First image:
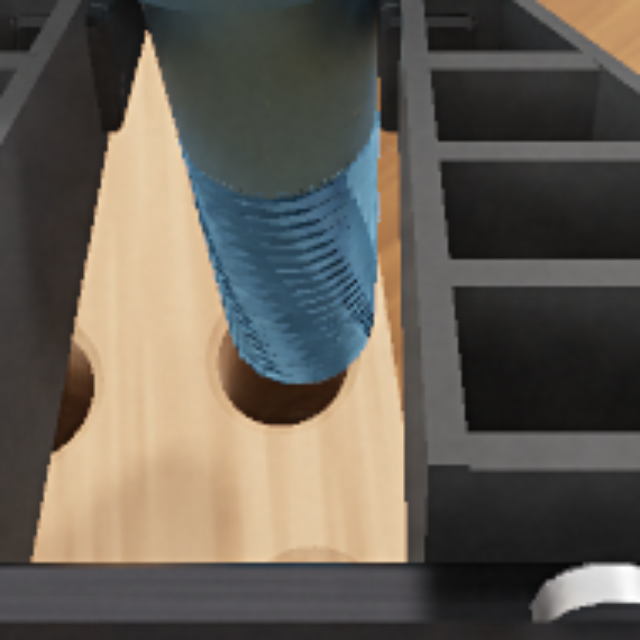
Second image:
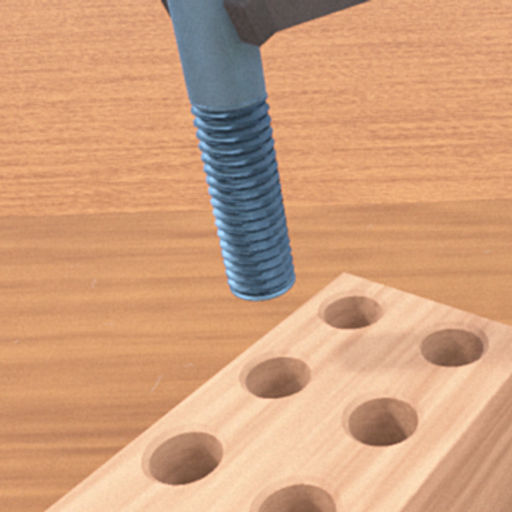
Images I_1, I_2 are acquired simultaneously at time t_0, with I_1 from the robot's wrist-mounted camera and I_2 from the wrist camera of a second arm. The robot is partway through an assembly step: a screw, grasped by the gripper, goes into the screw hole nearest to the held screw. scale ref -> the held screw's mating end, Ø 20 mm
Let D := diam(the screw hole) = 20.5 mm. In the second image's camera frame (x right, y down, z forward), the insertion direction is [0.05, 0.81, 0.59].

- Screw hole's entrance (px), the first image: (282, 355)
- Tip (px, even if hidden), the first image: (302, 313)
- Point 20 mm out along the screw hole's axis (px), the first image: (274, 309)
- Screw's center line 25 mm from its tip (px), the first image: (293, 237)
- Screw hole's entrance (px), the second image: (277, 373)
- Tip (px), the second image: (262, 283)
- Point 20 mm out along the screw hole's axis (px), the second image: (267, 321)
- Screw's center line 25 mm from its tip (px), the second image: (248, 207)
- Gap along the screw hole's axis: 29 mm
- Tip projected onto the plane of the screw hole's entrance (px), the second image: (277, 361)
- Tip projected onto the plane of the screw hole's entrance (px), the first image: (311, 380)

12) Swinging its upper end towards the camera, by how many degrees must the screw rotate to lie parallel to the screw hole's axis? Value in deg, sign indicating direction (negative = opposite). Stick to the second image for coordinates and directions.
0

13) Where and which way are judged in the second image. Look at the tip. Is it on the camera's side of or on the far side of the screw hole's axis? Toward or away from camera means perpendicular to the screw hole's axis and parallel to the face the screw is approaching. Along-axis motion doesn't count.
Far side
